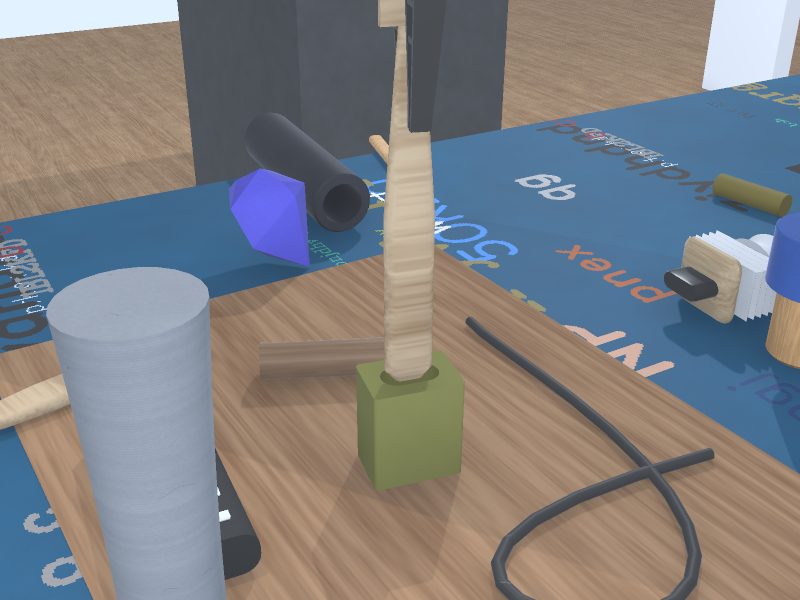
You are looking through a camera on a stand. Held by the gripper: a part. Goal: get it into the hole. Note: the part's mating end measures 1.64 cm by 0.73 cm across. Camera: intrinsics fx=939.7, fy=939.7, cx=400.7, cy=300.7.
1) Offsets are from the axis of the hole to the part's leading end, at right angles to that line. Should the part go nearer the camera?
No
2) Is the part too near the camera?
Yes
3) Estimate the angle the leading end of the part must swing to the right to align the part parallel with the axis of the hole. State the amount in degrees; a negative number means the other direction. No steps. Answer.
0
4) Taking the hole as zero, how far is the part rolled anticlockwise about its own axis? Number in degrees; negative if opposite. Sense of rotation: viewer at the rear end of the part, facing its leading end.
0
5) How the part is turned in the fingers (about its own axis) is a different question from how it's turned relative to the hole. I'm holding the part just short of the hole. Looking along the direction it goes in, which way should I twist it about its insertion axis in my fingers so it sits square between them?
Clockwise
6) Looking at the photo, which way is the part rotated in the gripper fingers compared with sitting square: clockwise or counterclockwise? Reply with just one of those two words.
counterclockwise
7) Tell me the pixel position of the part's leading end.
(408, 376)
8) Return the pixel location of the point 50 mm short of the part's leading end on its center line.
(409, 240)
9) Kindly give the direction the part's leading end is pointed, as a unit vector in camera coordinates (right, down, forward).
[0.00, 0.89, 0.46]
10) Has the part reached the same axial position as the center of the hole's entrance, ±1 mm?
yes
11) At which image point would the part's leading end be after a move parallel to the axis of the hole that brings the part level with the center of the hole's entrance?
(408, 376)
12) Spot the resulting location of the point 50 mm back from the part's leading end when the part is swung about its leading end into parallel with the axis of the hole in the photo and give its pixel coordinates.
(409, 240)
